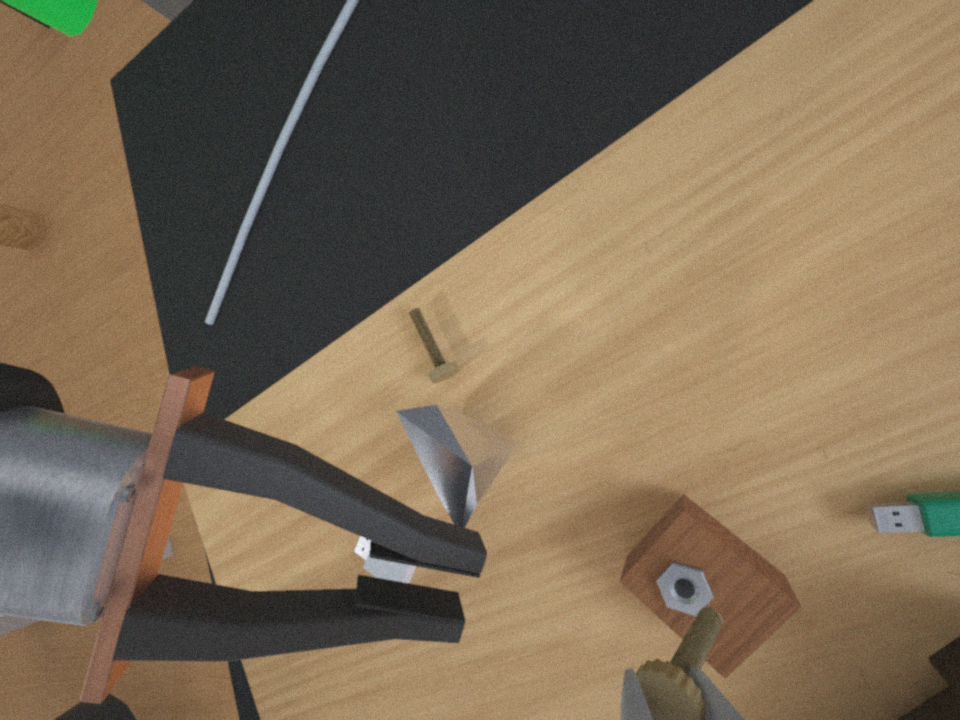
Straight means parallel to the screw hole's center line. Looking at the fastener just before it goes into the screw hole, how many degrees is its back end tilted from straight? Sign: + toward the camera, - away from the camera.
-6°

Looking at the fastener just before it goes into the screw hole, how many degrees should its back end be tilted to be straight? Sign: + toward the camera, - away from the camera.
+6°

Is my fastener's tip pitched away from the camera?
No.

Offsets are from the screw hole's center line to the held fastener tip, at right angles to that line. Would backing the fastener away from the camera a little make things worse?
No

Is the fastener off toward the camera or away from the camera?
toward the camera

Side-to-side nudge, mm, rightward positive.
-6.8 mm

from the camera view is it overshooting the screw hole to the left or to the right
to the right

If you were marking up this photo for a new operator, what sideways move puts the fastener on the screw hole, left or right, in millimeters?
Left, 6.8 mm

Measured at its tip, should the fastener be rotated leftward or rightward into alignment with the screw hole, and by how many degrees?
Leftward, 18°

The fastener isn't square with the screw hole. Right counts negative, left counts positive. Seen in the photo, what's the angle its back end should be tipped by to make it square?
-18°

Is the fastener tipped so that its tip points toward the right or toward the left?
Its tip points toward the right.
